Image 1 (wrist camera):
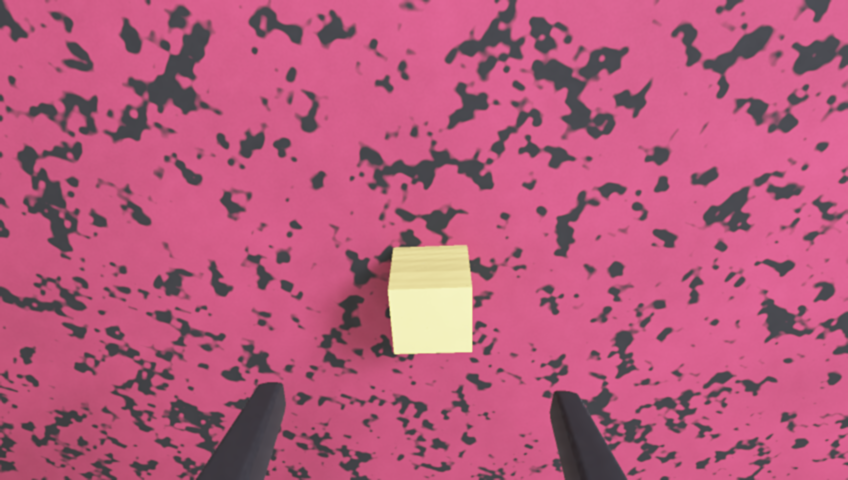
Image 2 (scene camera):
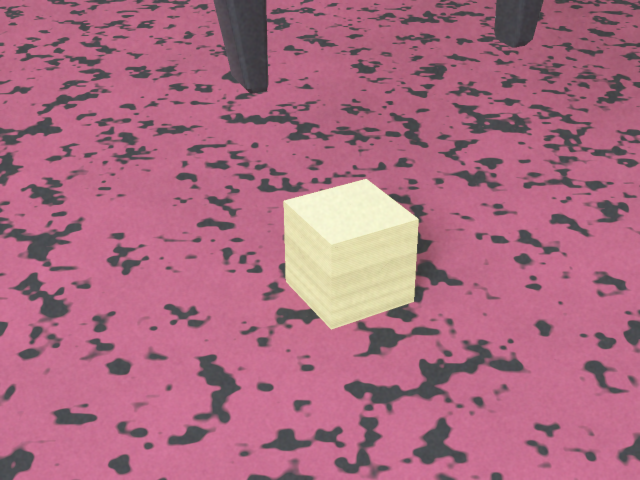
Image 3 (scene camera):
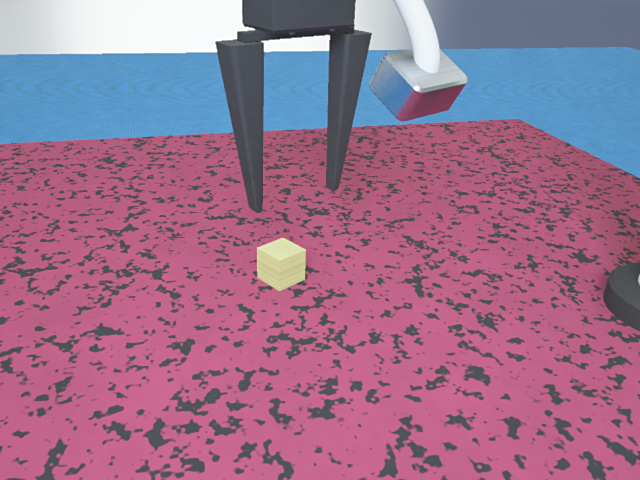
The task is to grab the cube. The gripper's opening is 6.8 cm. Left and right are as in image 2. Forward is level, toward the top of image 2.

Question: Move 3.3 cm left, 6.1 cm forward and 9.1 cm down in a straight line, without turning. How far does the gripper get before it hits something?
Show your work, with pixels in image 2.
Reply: Path of the gripper's tip: (388, 62) to (276, 248)
Height above the table: 7.5 cm to -1.6 cm
After 9.5 cm, a finger hits the table at (197, 252).
Answer: About 9.5 cm
